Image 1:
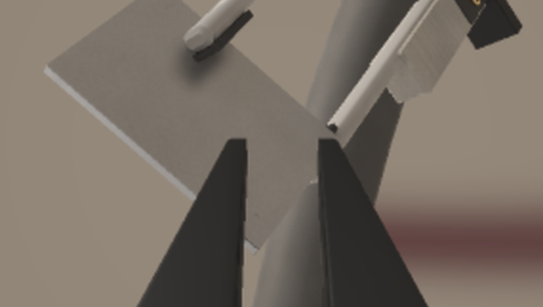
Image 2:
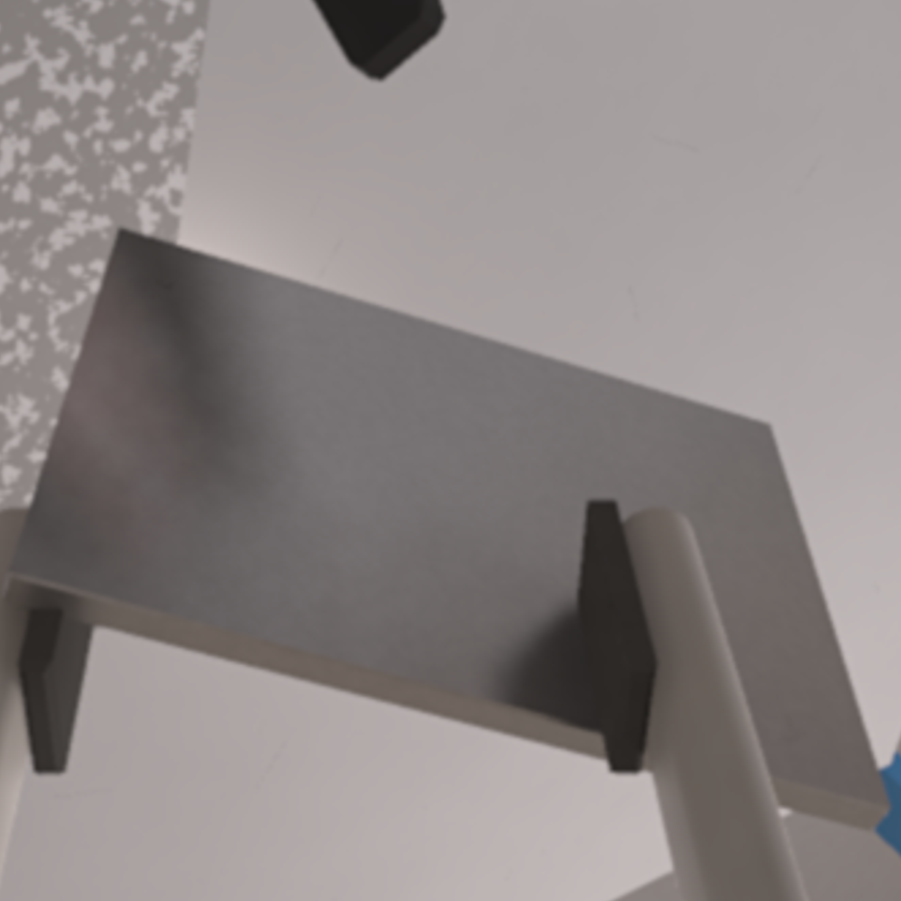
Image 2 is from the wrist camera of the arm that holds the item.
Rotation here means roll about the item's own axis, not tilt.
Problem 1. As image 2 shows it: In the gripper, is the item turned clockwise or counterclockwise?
Clockwise

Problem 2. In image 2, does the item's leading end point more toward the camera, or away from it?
Away

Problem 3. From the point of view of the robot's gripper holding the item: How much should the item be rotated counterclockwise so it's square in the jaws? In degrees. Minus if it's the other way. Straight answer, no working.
18
